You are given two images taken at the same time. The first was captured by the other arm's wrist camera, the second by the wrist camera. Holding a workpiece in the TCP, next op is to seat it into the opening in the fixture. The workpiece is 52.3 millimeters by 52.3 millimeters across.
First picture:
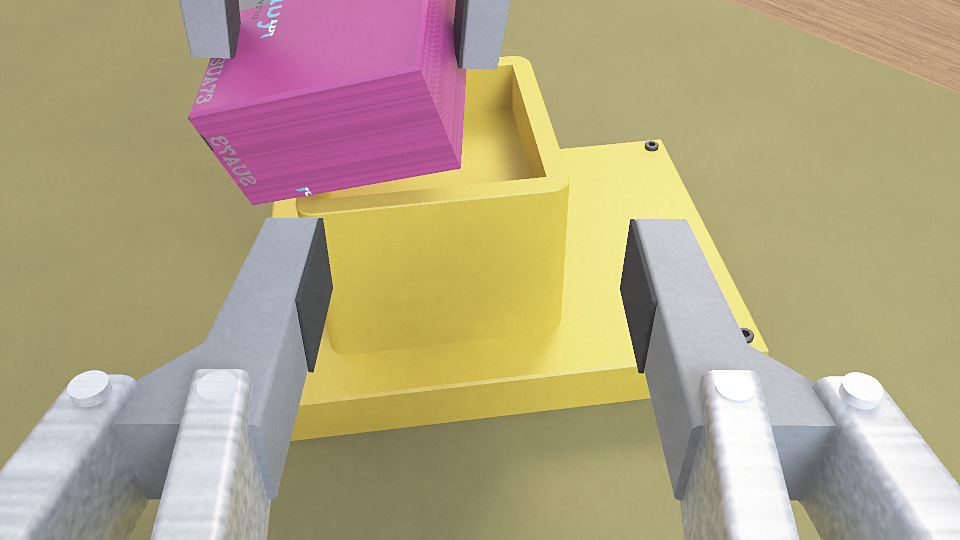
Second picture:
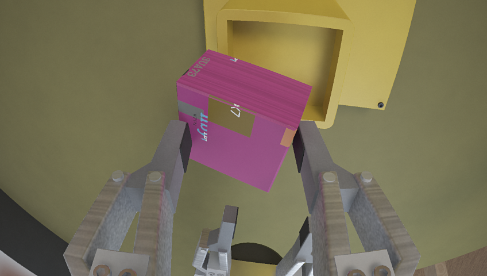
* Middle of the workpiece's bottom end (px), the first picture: (367, 114)
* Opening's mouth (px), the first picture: (425, 125)
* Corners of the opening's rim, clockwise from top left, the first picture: (323, 81), (512, 64), (546, 176), (318, 199)
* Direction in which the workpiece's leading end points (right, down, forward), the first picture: [0.26, 0.59, 0.76]
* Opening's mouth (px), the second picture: (281, 74)
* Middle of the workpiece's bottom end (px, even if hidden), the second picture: (251, 104)
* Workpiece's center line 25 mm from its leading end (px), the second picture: (231, 137)
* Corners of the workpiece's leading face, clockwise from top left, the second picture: (210, 50), (310, 86), (284, 151), (207, 119)
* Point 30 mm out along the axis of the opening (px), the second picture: (279, 106)
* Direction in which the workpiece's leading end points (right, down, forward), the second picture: [0.38, -0.69, 0.61]
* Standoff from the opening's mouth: 13.0 mm
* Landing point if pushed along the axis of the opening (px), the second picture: (253, 92)
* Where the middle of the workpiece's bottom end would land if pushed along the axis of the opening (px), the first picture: (373, 156)

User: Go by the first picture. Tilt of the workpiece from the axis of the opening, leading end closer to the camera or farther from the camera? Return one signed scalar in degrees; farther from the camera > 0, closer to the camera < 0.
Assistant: 6

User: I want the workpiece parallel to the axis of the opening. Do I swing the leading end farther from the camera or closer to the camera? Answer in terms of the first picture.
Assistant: Closer

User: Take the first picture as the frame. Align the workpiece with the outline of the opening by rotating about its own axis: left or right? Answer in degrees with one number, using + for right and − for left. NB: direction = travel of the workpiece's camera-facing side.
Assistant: 10

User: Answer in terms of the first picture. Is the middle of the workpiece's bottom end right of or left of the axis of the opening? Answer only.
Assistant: Left

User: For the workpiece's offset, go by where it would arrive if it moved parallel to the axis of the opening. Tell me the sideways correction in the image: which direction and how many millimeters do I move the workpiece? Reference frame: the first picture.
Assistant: Right, 15.0 mm

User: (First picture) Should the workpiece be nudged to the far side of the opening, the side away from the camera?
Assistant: Yes

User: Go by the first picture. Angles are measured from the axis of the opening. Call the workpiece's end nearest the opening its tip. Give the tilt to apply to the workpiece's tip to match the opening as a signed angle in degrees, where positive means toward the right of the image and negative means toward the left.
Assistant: -15°

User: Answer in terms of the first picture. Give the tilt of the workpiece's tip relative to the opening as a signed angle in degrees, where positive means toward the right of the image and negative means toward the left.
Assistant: +15°

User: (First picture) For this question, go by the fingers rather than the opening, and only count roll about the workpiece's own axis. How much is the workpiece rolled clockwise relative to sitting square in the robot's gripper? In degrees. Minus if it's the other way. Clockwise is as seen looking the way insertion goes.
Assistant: 8

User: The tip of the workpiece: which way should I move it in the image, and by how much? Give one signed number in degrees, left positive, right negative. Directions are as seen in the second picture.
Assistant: 14°

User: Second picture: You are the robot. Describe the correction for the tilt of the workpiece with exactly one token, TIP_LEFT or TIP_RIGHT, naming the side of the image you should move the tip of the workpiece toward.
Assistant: TIP_LEFT
